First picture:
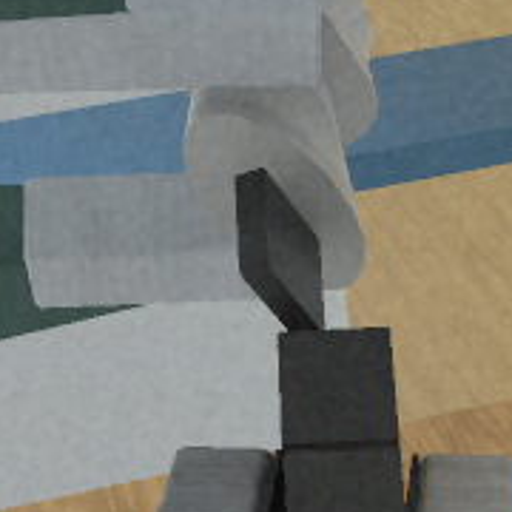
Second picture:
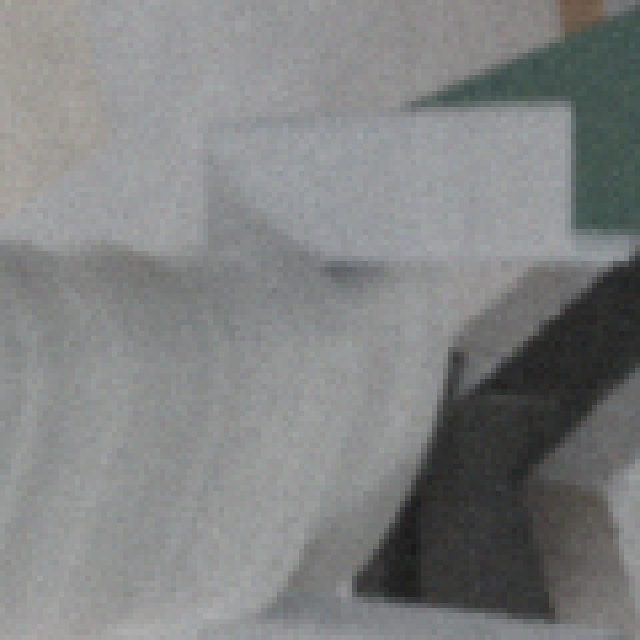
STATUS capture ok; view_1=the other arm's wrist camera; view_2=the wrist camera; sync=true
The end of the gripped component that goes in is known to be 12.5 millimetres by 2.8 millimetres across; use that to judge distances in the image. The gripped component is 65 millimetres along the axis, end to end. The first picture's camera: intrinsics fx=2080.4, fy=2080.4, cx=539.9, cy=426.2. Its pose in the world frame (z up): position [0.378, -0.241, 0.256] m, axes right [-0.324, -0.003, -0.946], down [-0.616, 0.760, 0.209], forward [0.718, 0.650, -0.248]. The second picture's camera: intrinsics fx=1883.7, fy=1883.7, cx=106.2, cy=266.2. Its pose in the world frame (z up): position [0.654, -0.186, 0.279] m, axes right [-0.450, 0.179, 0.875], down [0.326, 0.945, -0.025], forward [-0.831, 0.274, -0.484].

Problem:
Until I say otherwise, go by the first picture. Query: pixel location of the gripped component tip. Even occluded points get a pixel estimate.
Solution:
(283, 305)
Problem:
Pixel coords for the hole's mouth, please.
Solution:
(333, 383)
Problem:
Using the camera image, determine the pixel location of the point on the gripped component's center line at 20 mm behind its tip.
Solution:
(273, 124)
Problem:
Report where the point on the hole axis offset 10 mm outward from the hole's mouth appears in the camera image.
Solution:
(326, 291)
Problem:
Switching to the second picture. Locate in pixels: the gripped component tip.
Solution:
(428, 419)
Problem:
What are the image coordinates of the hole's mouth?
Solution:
(400, 525)
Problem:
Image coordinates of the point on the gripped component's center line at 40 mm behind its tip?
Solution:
(95, 444)
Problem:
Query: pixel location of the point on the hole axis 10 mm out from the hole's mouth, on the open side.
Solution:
(331, 536)
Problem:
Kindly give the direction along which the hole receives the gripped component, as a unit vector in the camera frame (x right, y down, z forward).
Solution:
[0.65, 0.02, 0.76]
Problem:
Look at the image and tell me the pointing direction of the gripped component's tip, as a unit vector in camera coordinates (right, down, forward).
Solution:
[0.65, 0.02, 0.76]
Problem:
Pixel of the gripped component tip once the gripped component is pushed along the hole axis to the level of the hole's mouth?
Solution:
(447, 418)
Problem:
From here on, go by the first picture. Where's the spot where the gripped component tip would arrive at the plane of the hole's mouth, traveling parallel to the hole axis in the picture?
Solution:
(285, 333)
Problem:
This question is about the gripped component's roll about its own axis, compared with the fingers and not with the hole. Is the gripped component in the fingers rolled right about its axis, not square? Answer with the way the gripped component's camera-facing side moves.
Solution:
no
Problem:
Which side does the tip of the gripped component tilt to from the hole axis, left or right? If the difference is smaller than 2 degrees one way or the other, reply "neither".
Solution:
neither
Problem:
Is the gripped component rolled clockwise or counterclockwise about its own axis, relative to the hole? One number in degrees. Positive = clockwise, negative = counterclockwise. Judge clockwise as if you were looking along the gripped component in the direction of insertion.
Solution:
23.0
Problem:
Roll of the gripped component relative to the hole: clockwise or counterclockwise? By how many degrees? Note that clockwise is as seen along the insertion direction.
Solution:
clockwise, 23.0 degrees
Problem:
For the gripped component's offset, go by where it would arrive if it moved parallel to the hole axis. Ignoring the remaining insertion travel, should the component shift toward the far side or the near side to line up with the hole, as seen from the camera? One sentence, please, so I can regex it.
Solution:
It should shift toward the far side.
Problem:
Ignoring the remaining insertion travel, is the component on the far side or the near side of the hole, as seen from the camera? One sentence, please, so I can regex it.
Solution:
It is on the near side.
